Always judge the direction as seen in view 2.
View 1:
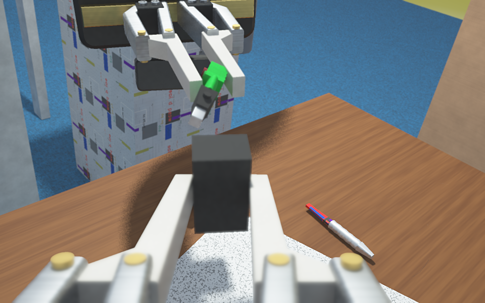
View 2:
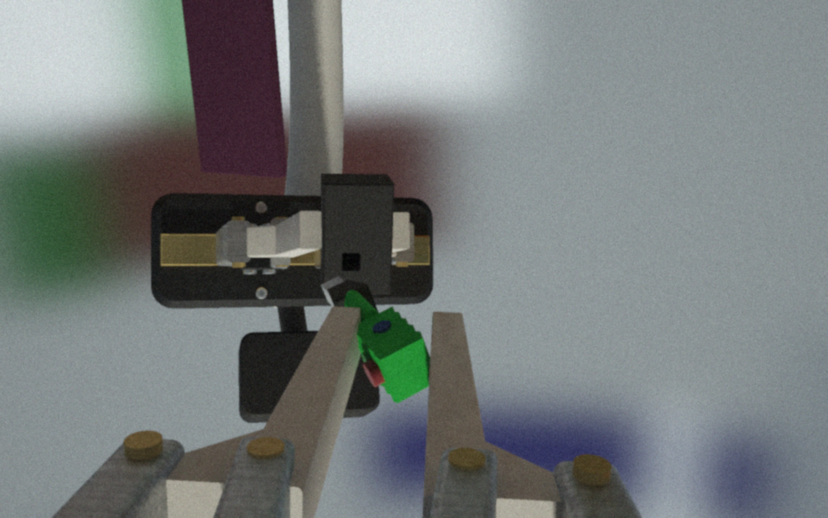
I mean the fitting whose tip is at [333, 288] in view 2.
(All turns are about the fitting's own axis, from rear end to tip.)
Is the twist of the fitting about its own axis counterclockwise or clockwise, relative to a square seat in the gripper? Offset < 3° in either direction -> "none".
Counterclockwise
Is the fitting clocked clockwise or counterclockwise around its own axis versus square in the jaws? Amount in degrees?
22° counterclockwise
